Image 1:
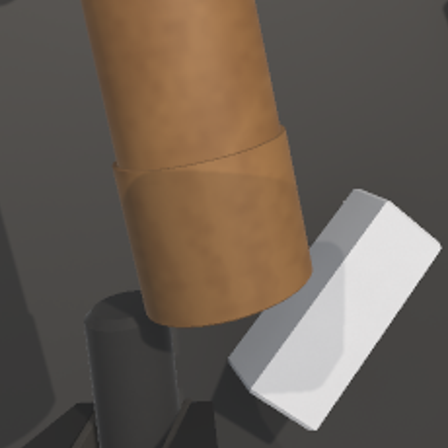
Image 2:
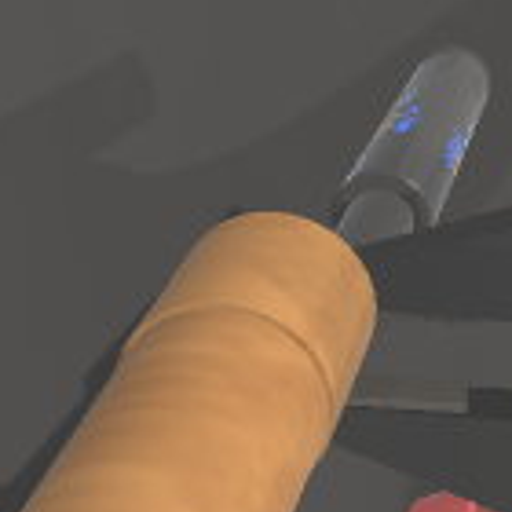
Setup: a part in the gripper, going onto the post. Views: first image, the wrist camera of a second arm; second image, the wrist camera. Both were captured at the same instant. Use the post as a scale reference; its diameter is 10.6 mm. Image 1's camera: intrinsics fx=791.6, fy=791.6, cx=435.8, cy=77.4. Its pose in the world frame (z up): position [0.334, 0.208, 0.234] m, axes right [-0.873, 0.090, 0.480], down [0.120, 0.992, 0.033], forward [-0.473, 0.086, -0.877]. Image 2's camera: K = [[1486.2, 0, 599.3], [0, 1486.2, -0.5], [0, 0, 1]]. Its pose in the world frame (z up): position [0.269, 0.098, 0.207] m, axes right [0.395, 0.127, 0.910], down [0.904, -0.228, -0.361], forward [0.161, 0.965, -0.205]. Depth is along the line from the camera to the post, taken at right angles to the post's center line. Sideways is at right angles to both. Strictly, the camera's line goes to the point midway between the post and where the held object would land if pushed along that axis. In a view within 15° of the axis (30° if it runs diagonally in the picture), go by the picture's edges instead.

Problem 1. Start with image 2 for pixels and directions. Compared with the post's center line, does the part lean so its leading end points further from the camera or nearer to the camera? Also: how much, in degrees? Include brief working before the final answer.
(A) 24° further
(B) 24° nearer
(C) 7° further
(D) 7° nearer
If it were straight, the part would be seen about 26° from end-on
It's seen about 33° from end-on
Its back end leans 33 - 26 = 7° further from the camera, so its leading end points nearer to the camera
=> D

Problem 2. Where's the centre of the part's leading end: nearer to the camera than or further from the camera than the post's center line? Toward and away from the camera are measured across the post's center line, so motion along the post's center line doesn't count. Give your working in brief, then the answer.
Image 2: leading end at (277, 301), post at (279, 414)
Image 1: leading end at (231, 288), post at (126, 304)
Let g be the gap along the axis, d the offset away from image 2's camera, and s the offset to the right in image 2
s ≈ -6.3 mm
In image 2 it looks -10.4 mm out along the axis: 0.49 g + 0.87 d + 0.03 s = -10.4
In image 1 it looks -0.7 mm out along the axis: 0.92 g + 0.3 d - 0.27 s = -0.7
Solving: g = 1.5 mm, d = -12.6 mm
=> Nearer
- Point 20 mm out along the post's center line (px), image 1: (109, 159)
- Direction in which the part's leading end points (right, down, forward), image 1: [0.16, 0.97, 0.16]
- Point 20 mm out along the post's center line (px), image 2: (230, 508)
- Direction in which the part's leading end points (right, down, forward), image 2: [0.06, -0.30, 0.95]
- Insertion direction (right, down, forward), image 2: [0.03, -0.19, 0.98]
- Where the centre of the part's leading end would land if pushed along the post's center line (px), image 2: (280, 296)
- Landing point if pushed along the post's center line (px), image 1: (232, 298)

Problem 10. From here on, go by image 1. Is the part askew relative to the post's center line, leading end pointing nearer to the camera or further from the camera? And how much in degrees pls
Nearer, 3°

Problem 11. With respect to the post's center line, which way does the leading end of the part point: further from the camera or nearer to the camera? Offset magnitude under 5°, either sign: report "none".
none
